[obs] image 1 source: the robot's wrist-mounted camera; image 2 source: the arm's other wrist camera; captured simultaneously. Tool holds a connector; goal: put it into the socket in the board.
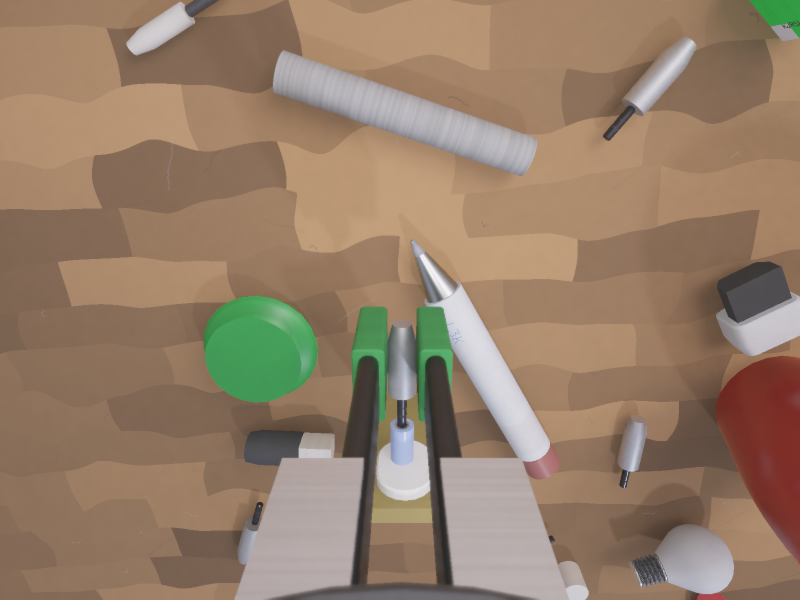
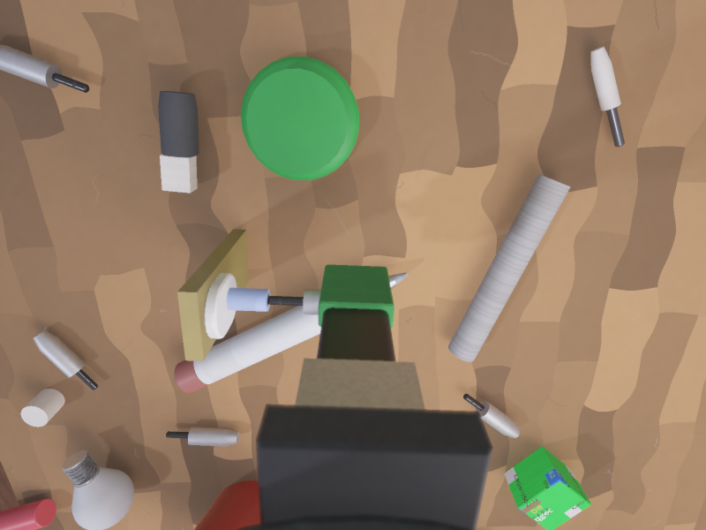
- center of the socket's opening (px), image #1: (402, 424)
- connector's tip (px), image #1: (401, 424)
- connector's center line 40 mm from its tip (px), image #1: (401, 326)
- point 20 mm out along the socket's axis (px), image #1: (402, 378)
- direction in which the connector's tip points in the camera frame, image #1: [0.00, 0.93, 0.36]
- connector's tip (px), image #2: (268, 300)
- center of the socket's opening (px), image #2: (268, 300)
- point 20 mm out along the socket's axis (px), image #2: (319, 302)
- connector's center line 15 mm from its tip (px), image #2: (307, 301)
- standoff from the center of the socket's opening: 0 mm
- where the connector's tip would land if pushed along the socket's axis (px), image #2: (268, 300)
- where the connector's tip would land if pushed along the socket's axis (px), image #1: (401, 424)
